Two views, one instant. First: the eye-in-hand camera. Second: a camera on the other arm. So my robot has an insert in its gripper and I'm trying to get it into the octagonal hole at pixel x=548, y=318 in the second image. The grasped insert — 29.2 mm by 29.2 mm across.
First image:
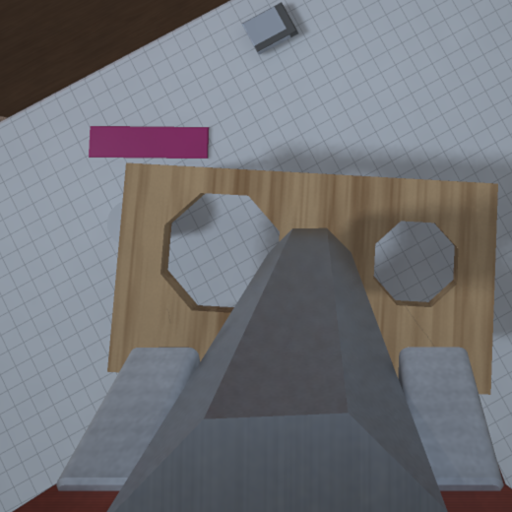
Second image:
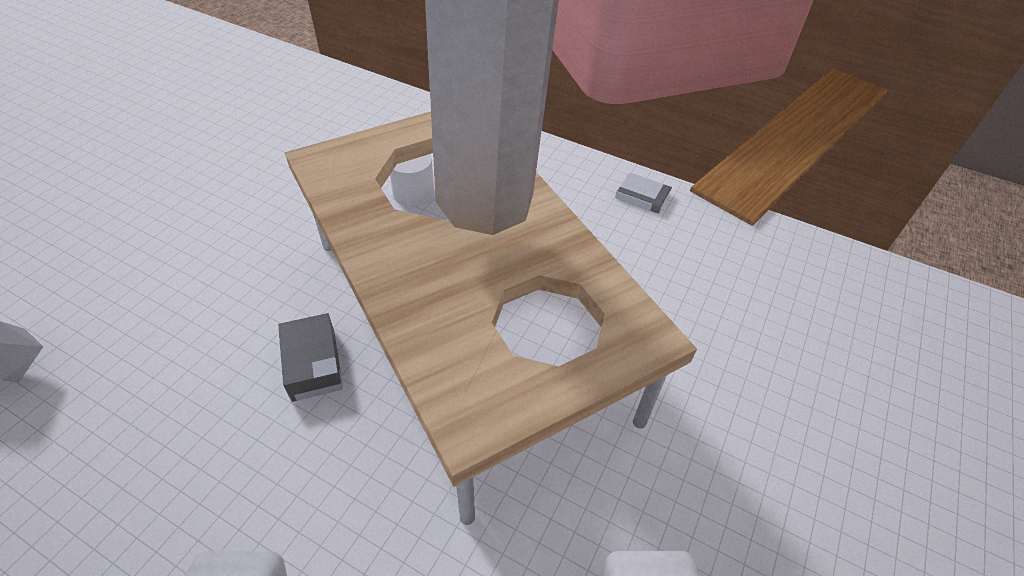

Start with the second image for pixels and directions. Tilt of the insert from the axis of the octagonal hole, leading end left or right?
left

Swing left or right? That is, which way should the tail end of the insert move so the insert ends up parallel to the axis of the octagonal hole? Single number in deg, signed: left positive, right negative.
2.3

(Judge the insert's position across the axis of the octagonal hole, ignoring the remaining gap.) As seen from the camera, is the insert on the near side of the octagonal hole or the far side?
far

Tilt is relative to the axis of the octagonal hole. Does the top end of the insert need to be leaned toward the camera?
No
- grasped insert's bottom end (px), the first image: (309, 270)
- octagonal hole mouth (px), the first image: (416, 263)
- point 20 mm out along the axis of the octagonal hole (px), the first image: (423, 275)
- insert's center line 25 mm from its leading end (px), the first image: (307, 287)
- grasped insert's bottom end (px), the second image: (485, 198)
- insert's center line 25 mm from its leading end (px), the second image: (487, 136)
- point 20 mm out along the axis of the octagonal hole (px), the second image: (554, 274)
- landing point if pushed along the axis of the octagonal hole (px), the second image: (485, 237)
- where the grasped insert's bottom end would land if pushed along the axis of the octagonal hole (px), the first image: (314, 260)
